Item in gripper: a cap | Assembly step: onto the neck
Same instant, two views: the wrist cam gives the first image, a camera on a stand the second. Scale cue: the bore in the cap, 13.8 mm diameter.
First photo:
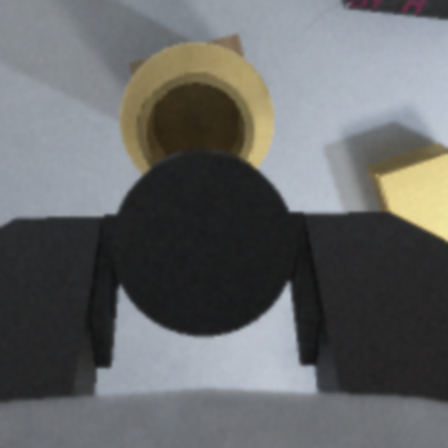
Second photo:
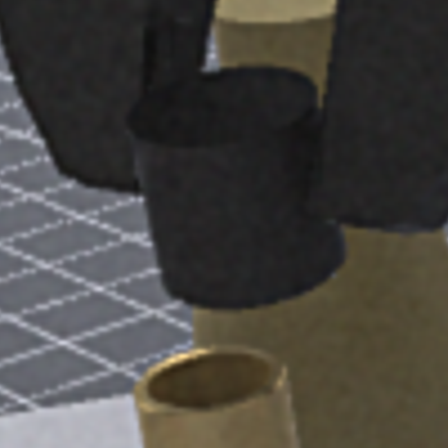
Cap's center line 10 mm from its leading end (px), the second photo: [233, 162]
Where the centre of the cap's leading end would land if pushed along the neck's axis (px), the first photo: [202, 217]
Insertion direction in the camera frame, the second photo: [0.11, 0.84, 0.52]
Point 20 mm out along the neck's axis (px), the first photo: [194, 146]

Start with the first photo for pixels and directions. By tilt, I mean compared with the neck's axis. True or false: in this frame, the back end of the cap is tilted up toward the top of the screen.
True

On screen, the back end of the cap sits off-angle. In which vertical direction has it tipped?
Up
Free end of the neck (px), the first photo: [195, 132]
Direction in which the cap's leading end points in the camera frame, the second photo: [0.13, 0.82, 0.56]
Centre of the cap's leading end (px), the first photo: [203, 226]
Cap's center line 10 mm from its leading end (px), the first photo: [203, 237]
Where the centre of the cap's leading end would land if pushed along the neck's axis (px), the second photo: [265, 333]
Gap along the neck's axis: 0.0062 m
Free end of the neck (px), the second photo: [209, 379]

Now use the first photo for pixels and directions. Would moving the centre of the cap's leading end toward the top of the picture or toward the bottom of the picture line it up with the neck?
Up

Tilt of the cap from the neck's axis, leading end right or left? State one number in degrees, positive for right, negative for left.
0
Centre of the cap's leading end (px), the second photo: [254, 268]
